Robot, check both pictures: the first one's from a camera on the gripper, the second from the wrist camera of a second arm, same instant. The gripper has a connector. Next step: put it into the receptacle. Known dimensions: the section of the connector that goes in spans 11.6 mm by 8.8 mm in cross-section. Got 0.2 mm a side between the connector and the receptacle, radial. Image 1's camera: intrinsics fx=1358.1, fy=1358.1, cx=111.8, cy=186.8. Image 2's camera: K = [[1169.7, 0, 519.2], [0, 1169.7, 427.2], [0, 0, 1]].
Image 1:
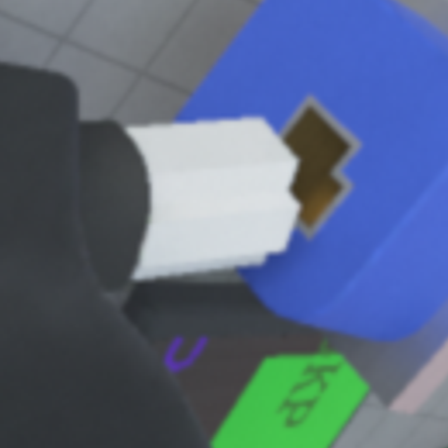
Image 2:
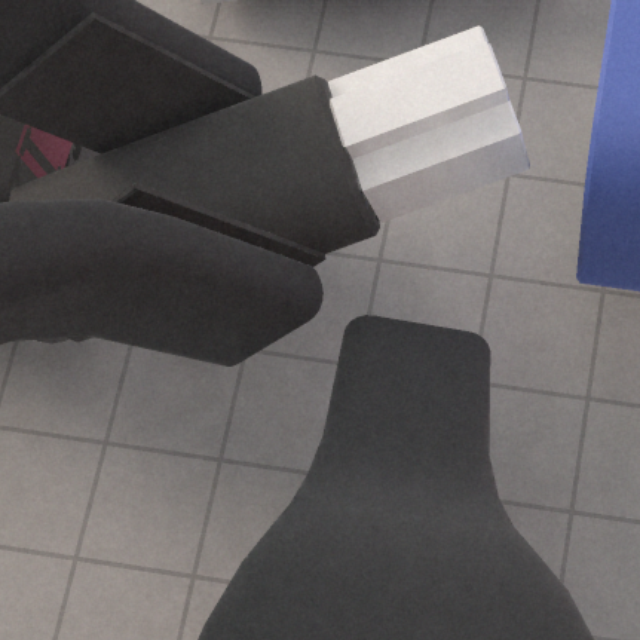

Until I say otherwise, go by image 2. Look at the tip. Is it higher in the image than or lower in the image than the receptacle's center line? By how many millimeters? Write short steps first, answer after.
Tip at (507, 97), receptacle at (596, 125)
Gap along the axis ≈ 8.3 mm
Pushed straight in, it lands at (597, 109)
Its miss has a component of 16.4 px toward the top of the picture
Scale that way ≈ 11.22 px/mm
Offset = 16.4 / 11.22 = 1.5 mm
Final answer: Higher, 1.5 mm
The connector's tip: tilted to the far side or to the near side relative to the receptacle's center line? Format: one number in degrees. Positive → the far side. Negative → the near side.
+8
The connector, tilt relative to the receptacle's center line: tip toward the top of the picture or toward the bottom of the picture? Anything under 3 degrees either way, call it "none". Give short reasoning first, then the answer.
Tip at (507, 97)
20 mm back along its center line: (301, 173)
If it were straight, that would be at (291, 69)
The difference has a component of 100.6 px toward the bottom of the picture
At about 11.24 px/mm, that's 100.6 / 11.24 = 9.0 mm
Its back end leans asin(9.0 / 20) = 27° that way, so its tip points toward the top of the picture
Final answer: Up
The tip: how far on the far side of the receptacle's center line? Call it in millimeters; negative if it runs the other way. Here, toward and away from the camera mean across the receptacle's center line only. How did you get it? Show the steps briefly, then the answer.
Image 2: tip at (507, 97), receptacle at (596, 125)
Image 1: tip at (264, 190), receptacle at (292, 172)
Let g be the gap along the axis, d the offset away from image 2's camera, and s the offset downward in image 2
s ≈ -1.5 mm
In image 2 it looks 8.4 mm out along the axis: 1.0 g - 0.02 d = 8.4
In image 1 it looks 2.5 mm across the axis (down is positive): -0.78 d + 0.63 s = 2.5
Solving: g = 8.3 mm, d = -4.4 mm
Final answer: -4.4
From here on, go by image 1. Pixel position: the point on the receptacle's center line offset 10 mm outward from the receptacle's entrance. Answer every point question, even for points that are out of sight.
(232, 148)
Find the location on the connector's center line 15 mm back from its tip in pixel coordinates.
(117, 205)
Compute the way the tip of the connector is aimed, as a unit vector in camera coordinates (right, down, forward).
[0.90, -0.09, 0.44]
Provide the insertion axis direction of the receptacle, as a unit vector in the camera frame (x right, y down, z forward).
[0.66, 0.21, 0.73]
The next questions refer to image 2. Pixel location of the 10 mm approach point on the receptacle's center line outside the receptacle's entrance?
(491, 112)
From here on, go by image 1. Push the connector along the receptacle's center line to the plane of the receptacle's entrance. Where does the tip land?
(313, 208)
